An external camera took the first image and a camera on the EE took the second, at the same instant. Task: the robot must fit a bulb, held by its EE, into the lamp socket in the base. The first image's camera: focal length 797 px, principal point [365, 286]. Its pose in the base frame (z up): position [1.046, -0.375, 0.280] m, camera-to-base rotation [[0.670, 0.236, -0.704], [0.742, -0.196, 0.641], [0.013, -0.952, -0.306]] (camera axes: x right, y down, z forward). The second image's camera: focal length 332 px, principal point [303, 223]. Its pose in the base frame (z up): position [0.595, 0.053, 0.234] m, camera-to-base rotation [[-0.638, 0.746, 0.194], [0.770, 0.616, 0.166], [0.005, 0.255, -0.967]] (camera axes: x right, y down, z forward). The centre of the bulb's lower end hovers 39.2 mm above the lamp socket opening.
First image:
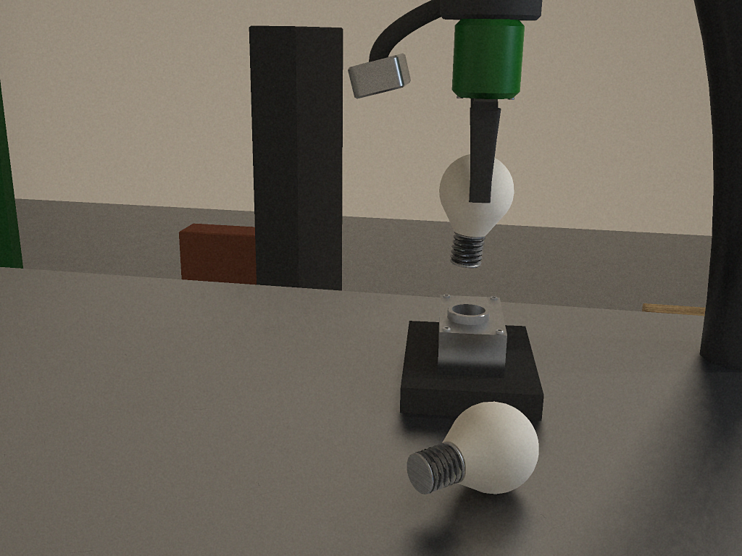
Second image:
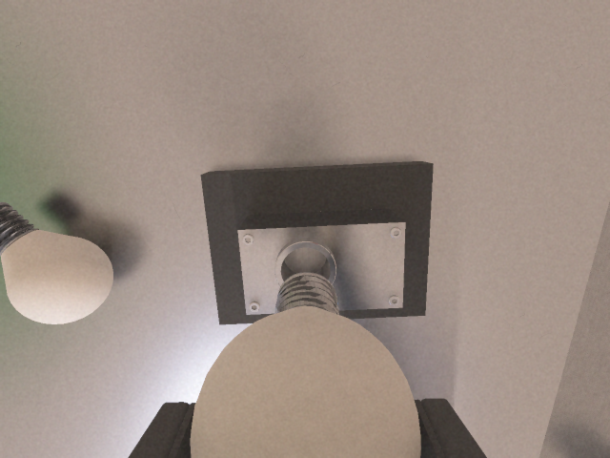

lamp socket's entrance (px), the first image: [468, 309]
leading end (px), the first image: [465, 263]
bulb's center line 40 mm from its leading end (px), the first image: [472, 215]
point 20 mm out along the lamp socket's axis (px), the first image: [469, 286]
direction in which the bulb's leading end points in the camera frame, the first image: [-0.10, 0.94, 0.34]
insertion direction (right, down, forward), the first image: [-0.01, 0.95, 0.31]
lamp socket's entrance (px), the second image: [305, 271]
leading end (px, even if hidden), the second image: [306, 296]
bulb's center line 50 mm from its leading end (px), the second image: [305, 391]
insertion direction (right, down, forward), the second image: [0.00, -0.26, 0.97]
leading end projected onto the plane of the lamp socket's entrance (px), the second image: [305, 263]
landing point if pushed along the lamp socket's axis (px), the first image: [462, 309]
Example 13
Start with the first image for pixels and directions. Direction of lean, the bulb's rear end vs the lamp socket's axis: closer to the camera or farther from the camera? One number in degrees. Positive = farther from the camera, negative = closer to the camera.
-1
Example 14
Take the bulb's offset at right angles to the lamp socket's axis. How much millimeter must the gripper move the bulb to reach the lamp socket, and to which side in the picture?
4.7 mm to the right
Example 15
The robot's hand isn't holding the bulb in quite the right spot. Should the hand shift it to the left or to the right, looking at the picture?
It should shift it to the right.
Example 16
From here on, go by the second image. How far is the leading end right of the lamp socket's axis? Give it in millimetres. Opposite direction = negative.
0.2
